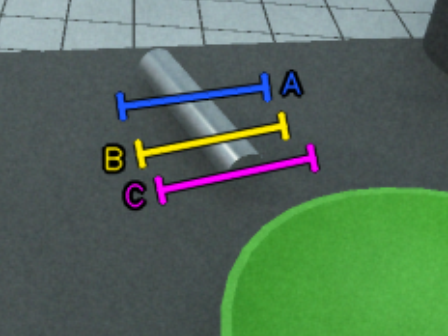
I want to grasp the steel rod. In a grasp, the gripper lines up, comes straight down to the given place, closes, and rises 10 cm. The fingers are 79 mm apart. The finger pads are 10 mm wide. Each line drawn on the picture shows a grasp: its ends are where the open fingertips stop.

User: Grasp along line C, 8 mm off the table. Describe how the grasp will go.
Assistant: It's held firmly, and lifts cleanly.
